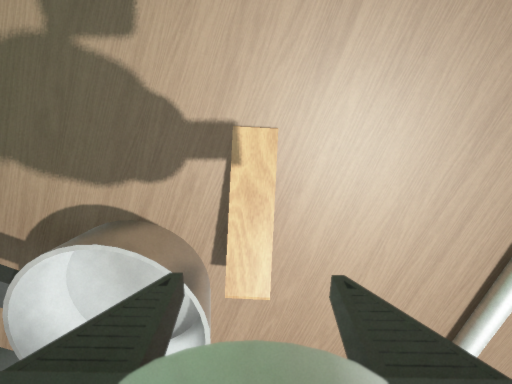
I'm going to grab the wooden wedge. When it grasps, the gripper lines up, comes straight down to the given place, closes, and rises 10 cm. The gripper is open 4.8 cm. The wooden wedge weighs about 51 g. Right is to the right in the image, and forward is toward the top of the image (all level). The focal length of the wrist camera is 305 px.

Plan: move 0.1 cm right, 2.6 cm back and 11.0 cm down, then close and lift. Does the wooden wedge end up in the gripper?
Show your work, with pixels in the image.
Open fingertips: [225, 219] and [294, 220]
Their height above the table: 2.9 cm
Way in: clear.
Between the pads: nothing. They close 0.4 cm short of it.
Answer: No

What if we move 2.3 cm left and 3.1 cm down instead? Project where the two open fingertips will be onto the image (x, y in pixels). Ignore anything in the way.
[147, 239] and [260, 241]

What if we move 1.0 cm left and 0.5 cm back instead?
[156, 297] and [300, 300]

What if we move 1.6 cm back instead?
[187, 324] and [326, 326]

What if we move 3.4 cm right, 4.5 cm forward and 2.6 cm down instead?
[285, 135] and [419, 137]
